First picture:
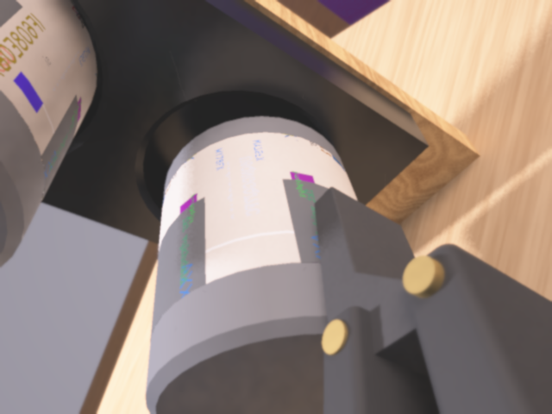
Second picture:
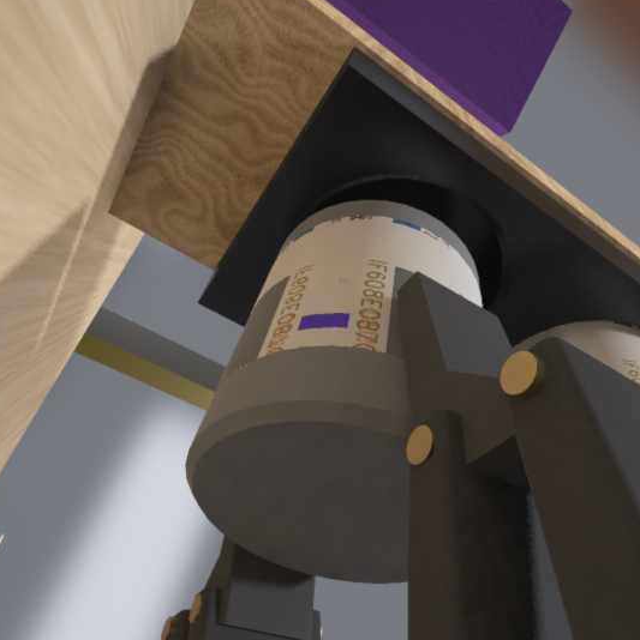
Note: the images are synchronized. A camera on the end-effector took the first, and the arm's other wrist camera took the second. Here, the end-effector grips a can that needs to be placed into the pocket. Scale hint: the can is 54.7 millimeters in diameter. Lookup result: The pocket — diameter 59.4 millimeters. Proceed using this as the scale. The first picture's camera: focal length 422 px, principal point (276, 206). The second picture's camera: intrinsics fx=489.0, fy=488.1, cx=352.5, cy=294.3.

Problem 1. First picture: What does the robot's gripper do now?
Tilt the can's rear end 4° to the left, pivoting on its leading end. Move the can 5.2 mm to the left. Then push it straight in.
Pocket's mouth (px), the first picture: (239, 182)
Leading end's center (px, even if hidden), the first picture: (256, 191)
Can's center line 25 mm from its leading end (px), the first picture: (265, 251)
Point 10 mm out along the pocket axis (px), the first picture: (239, 204)
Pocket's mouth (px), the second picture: (394, 280)
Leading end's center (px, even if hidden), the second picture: (375, 287)
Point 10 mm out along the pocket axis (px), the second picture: (394, 303)
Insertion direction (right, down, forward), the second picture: [0.07, -0.61, 0.79]
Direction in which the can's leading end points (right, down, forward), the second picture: [0.13, -0.61, 0.78]
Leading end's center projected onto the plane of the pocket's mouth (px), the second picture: (375, 279)
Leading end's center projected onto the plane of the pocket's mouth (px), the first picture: (256, 182)
